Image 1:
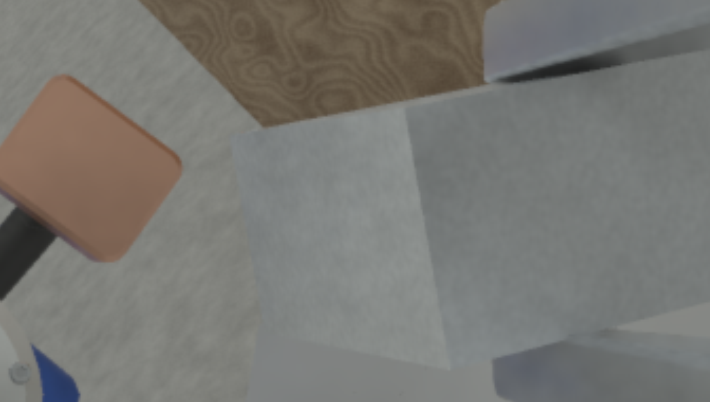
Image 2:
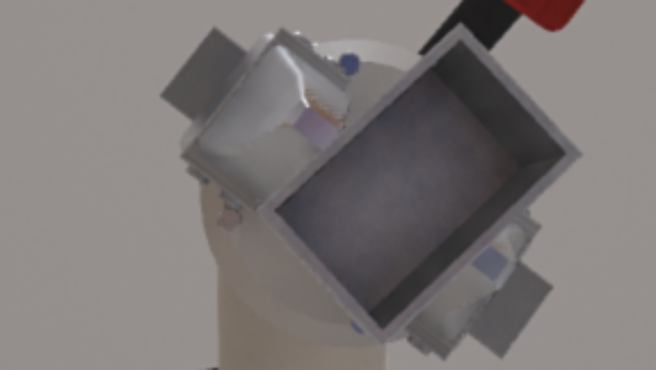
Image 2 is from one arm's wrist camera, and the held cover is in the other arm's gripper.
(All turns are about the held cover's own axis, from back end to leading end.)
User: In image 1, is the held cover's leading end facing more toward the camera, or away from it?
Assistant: Away
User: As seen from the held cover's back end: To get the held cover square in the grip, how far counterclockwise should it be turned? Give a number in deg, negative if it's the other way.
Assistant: -10.3
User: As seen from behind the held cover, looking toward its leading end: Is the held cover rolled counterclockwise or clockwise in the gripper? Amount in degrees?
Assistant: Counterclockwise, 10.3°
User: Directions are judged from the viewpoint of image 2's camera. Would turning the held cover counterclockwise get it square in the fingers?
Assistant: Yes
